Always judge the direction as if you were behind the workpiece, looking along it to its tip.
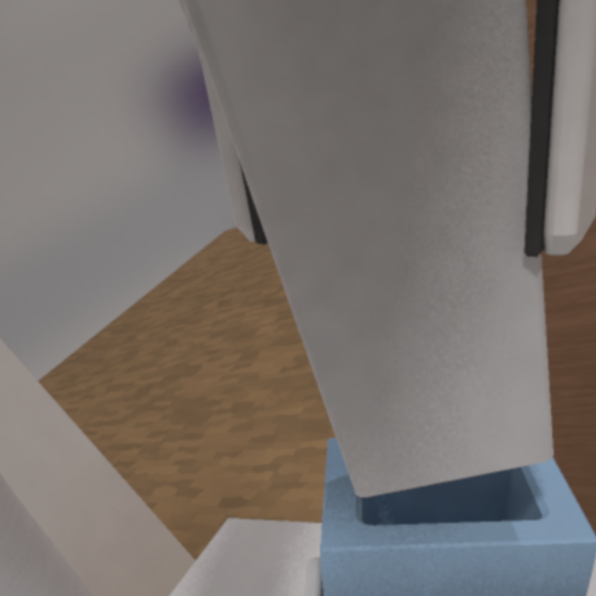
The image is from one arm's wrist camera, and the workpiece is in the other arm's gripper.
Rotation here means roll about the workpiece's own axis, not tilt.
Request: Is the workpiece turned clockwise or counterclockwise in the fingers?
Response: Counterclockwise
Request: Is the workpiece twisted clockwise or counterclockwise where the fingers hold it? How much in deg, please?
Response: Counterclockwise, 30 degrees
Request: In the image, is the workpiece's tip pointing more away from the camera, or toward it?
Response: Away
